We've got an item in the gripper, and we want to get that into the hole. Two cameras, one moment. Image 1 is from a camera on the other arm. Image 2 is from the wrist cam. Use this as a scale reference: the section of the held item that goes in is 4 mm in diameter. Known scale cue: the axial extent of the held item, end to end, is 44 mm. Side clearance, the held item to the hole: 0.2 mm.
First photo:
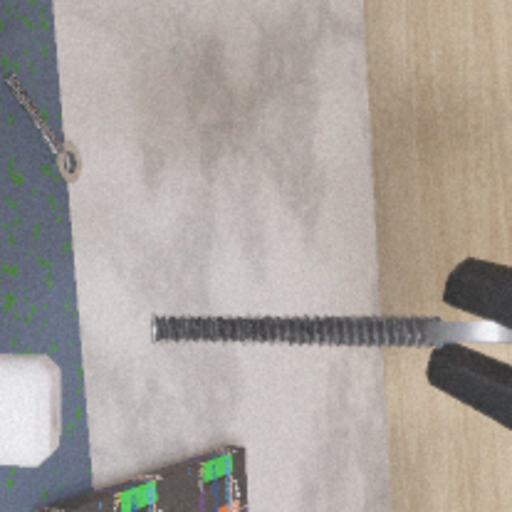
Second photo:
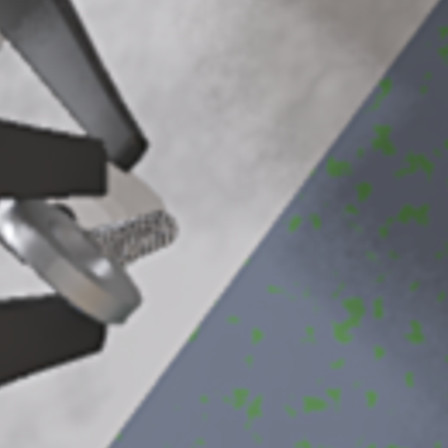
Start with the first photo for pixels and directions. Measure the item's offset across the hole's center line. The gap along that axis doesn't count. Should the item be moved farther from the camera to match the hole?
No
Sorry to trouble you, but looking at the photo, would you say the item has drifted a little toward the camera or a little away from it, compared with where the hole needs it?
away
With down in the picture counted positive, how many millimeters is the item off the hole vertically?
-9.6 mm
